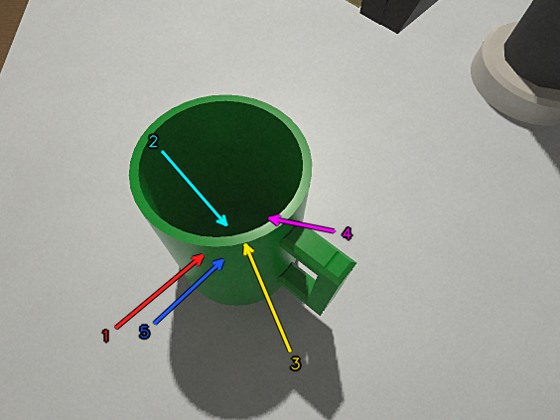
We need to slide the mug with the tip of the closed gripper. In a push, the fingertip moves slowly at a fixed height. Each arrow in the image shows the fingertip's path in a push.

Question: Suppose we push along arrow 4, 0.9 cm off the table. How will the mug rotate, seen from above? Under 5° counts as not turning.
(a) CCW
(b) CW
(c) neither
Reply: a
